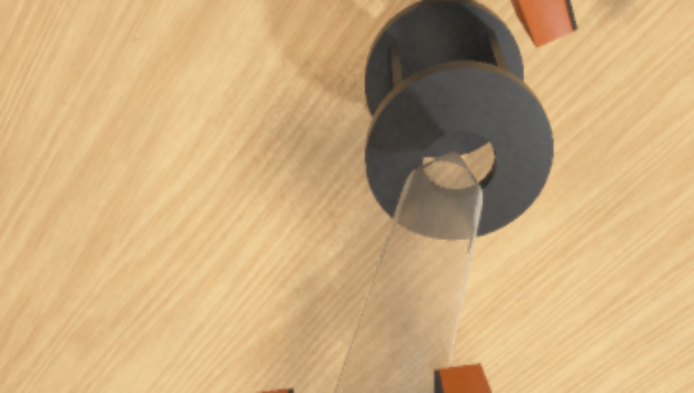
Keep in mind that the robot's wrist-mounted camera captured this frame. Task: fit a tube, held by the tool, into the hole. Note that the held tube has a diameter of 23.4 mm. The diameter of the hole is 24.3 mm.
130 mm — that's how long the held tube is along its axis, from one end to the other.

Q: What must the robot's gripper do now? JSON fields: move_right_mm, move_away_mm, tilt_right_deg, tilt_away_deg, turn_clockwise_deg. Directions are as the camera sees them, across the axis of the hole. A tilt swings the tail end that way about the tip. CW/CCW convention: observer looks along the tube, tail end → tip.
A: {"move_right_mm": 1.8, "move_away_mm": 6.7, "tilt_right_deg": 13, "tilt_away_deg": 1, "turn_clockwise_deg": 0}
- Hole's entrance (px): (459, 165)
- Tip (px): (453, 160)
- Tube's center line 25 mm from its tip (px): (440, 204)
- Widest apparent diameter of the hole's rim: 75 px
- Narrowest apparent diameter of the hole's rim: 66 px
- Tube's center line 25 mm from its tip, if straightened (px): (461, 203)
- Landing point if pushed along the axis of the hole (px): (450, 148)
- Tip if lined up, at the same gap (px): (462, 177)
